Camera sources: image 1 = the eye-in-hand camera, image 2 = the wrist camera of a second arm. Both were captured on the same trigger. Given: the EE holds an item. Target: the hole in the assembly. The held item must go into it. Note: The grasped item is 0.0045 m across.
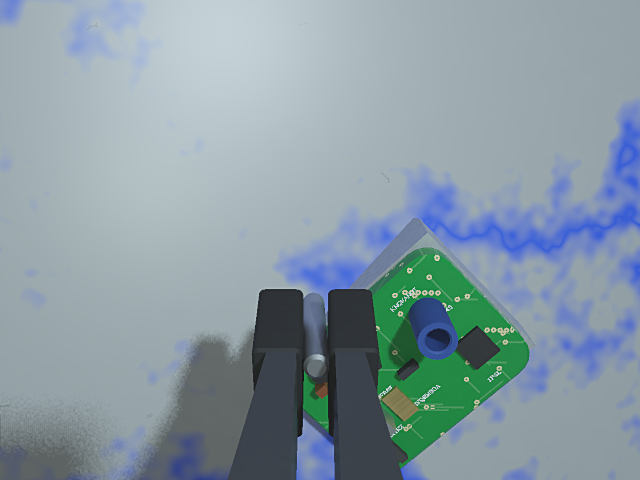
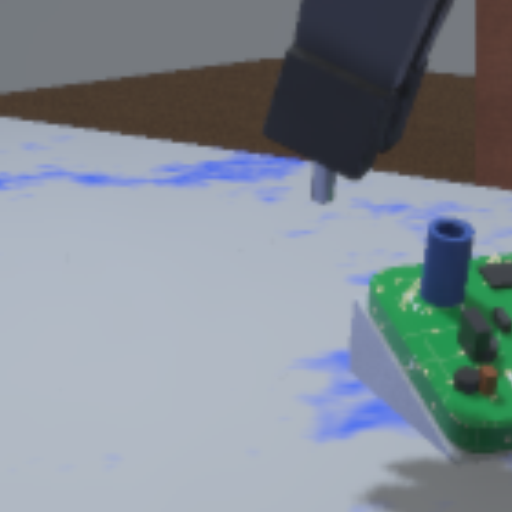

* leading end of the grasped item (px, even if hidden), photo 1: x=313, y=301
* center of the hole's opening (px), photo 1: x=437, y=341
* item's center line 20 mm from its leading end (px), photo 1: x=315, y=341
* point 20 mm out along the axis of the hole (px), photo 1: x=454, y=381
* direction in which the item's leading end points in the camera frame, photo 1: [-0.02, -0.29, 0.96]
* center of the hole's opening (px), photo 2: x=451, y=229
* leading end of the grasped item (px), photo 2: x=322, y=199
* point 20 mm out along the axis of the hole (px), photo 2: x=463, y=142
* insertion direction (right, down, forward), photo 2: [-0.13, 0.90, 0.42]
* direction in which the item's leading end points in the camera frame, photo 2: [-0.12, 0.91, 0.41]
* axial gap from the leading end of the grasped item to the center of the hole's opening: 15.7 mm
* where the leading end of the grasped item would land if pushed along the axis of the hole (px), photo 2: x=315, y=271
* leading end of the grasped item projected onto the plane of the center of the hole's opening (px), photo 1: x=312, y=276

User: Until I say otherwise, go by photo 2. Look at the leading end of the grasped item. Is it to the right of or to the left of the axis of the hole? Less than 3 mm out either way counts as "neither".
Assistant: left

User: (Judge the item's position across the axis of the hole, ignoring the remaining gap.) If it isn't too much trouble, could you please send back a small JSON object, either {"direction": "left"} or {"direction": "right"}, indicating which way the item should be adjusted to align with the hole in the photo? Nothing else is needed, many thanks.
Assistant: {"direction": "right"}

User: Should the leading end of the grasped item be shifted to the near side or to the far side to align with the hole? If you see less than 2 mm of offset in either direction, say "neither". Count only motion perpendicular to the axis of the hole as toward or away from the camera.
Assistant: far side

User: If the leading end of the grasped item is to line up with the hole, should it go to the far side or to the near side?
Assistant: far side

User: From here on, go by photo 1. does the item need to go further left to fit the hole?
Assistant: no

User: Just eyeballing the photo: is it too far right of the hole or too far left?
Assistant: It's too far left.
